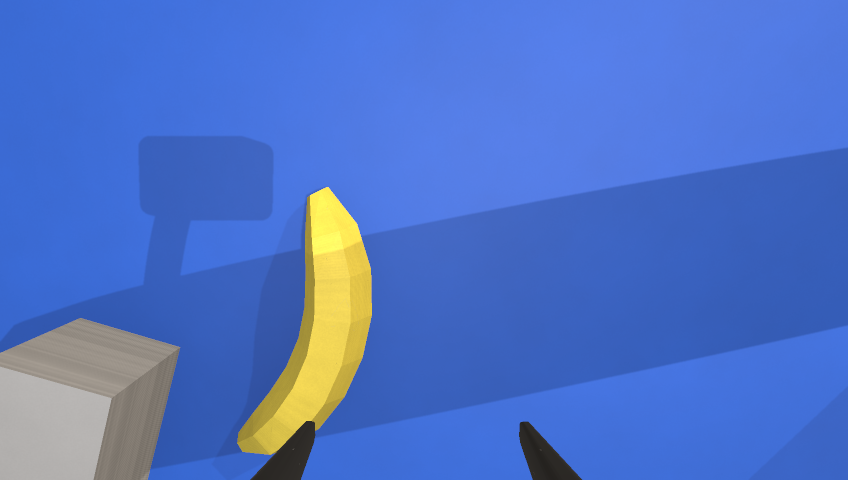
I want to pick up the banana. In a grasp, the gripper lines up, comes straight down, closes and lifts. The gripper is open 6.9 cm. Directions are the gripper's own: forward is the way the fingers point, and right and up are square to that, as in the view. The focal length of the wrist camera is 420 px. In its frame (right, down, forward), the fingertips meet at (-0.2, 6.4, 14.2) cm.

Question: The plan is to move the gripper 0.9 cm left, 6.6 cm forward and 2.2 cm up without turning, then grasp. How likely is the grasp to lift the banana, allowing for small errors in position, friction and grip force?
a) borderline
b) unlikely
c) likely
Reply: b
